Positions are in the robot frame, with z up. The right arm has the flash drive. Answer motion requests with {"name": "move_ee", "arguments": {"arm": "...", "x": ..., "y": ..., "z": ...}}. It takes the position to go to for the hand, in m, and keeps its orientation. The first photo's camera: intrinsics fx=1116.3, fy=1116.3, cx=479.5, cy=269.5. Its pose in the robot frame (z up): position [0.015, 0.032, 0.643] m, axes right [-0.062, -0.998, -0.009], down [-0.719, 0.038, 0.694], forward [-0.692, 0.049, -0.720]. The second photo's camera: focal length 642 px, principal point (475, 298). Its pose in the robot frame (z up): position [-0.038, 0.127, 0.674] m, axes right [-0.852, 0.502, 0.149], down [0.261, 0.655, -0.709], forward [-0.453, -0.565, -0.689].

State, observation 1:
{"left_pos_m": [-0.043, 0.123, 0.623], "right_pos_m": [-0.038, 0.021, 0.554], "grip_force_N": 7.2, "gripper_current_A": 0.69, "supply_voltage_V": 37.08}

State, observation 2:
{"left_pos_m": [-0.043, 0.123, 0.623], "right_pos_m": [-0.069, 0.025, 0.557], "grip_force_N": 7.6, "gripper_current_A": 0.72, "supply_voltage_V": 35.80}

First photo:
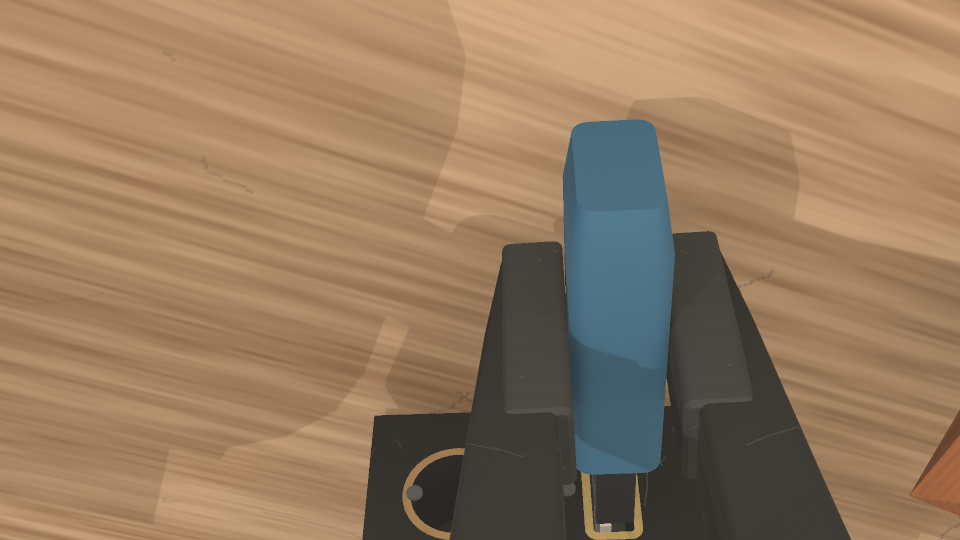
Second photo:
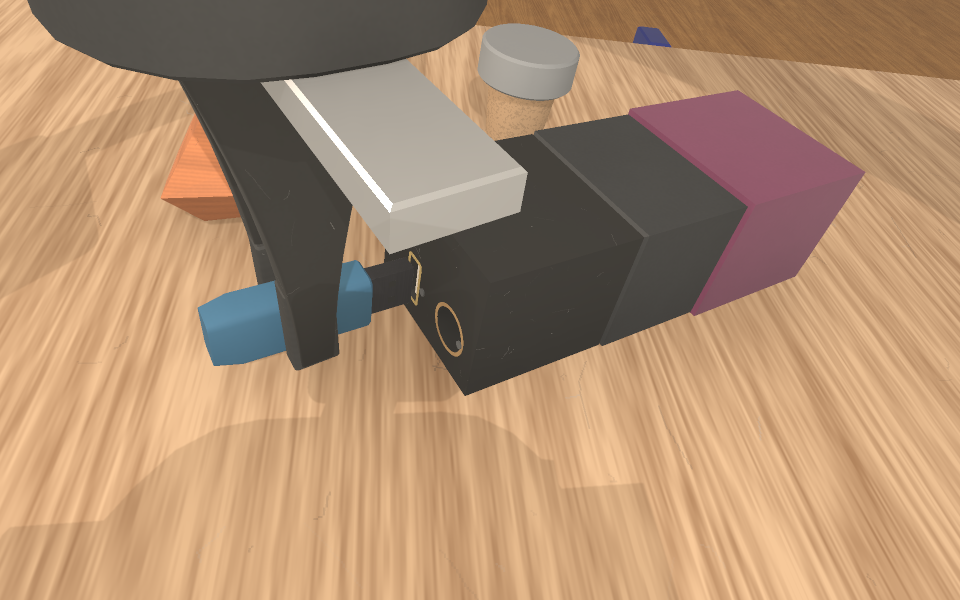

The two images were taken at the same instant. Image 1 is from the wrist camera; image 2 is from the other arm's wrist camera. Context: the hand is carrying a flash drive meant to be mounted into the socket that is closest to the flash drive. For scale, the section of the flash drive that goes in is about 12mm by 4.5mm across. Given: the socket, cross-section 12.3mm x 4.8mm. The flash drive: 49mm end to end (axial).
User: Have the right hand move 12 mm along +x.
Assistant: {"name": "move_ee", "arguments": {"arm": "right", "x": -0.057, "y": 0.025, "z": 0.557}}
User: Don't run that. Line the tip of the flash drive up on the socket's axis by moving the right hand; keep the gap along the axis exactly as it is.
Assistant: {"name": "move_ee", "arguments": {"arm": "right", "x": -0.069, "y": 0.025, "z": 0.557}}
